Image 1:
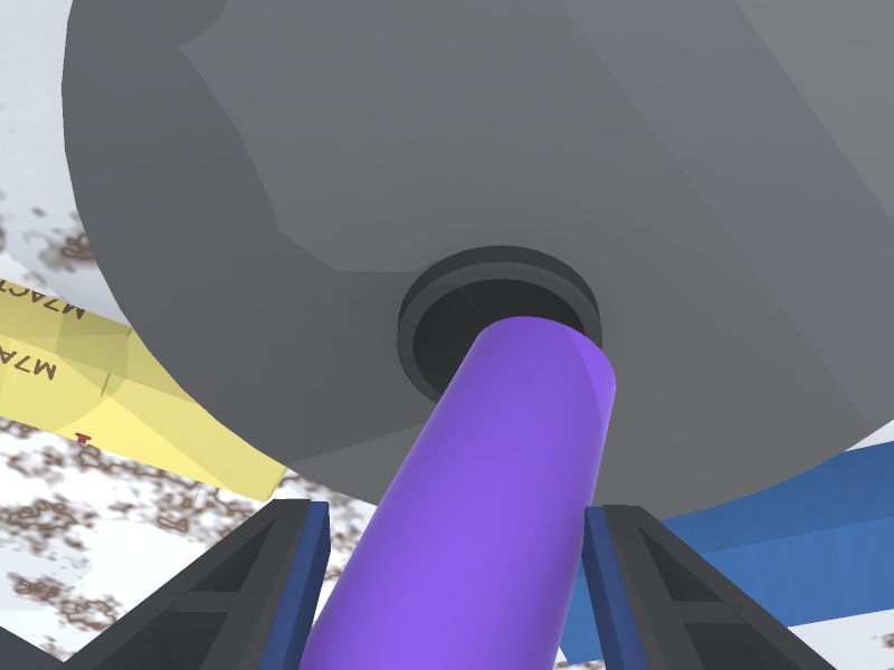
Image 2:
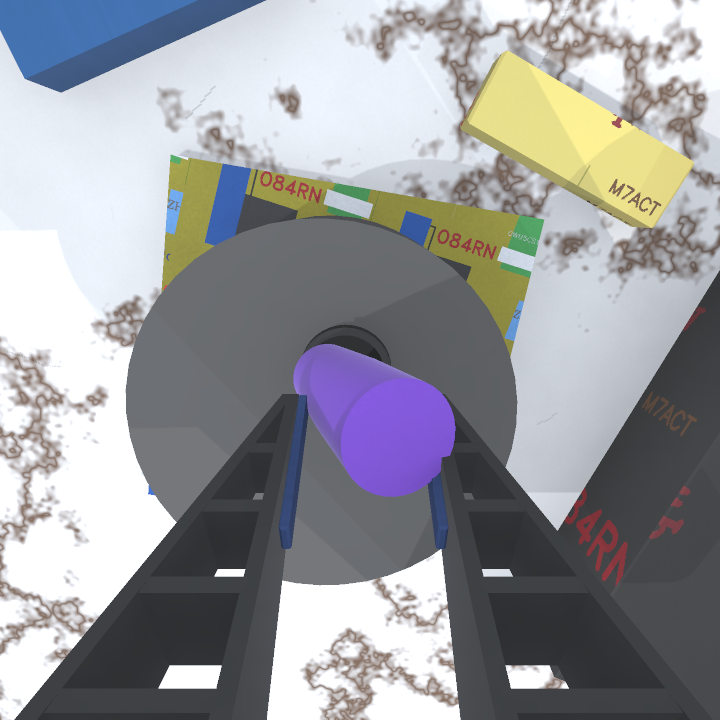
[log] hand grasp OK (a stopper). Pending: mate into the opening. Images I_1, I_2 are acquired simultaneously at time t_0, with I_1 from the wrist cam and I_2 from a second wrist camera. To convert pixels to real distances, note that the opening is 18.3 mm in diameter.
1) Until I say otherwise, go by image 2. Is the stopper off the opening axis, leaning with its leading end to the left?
yes
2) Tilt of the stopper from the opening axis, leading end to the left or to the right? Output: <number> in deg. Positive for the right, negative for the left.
-18
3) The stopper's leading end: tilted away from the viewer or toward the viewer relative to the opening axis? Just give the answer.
away
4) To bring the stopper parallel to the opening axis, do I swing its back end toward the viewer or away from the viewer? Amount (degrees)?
away, 8°
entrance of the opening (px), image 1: (499, 348)
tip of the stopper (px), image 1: (541, 373)
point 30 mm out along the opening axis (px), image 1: (508, 596)
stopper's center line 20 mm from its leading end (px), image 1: (480, 530)
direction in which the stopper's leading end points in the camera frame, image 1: [0.34, -0.66, 0.67]
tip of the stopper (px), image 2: (326, 376)
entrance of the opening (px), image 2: (345, 373)
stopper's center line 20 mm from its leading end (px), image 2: (352, 399)
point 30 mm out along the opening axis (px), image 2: (340, 421)
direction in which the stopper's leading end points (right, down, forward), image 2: [-0.32, -0.18, 0.93]
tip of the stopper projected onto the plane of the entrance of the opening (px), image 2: (327, 372)
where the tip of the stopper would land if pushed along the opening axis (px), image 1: (539, 351)
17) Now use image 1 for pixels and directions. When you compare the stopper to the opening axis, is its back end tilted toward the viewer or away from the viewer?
away
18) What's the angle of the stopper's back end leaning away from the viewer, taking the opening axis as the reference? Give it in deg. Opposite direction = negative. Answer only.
2
